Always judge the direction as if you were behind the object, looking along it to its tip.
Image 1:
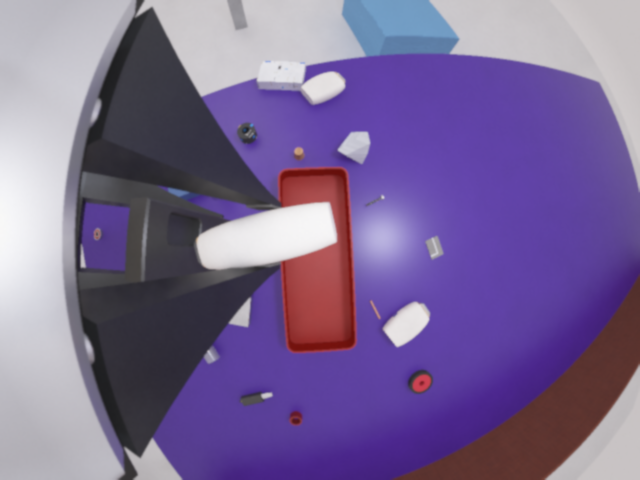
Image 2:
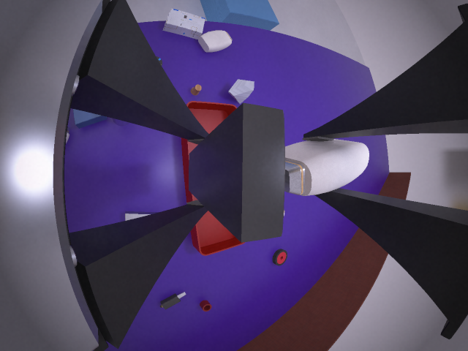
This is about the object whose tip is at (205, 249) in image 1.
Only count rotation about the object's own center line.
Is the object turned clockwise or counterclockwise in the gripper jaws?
Counterclockwise

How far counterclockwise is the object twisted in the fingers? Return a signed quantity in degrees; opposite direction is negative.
+9

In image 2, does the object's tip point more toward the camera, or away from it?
Toward
